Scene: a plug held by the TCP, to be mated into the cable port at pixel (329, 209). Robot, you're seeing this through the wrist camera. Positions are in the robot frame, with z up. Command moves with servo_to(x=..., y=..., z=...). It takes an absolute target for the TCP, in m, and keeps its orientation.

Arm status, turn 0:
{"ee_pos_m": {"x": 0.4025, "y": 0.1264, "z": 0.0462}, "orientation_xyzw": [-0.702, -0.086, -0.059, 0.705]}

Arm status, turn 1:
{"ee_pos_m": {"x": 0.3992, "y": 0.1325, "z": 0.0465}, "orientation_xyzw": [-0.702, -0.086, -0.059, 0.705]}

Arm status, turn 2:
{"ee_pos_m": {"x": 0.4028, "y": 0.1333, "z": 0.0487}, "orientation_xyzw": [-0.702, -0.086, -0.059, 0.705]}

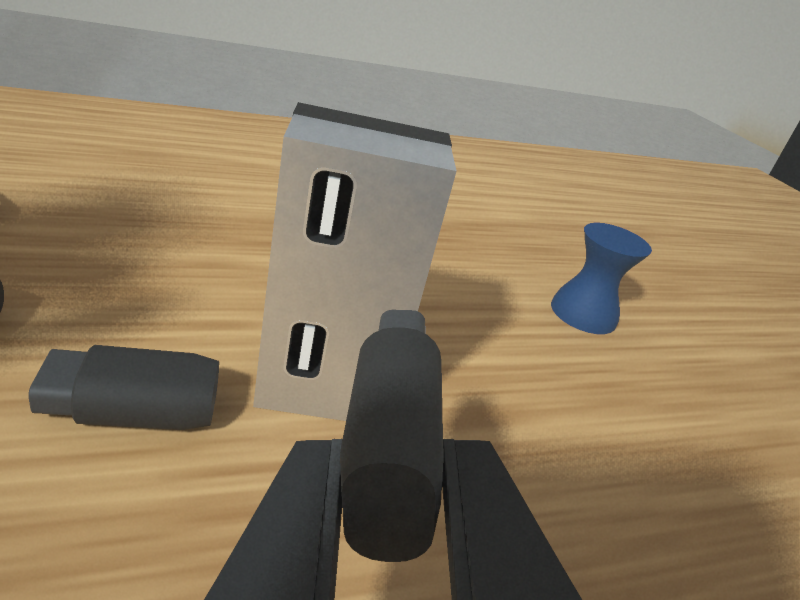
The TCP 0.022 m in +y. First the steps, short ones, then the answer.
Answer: Now at {"x": 0.4028, "y": 0.1333, "z": 0.0487}
Move by {"x": 0.0000, "y": 0.0220, "z": 0.0000}
x: 0.4028 + 0.0000 = 0.4028
y: 0.1333 + 0.0220 = 0.1553
z: 0.0487 + 0.0000 = 0.0487
=> servo_to(x=0.4028, y=0.1553, z=0.0487)
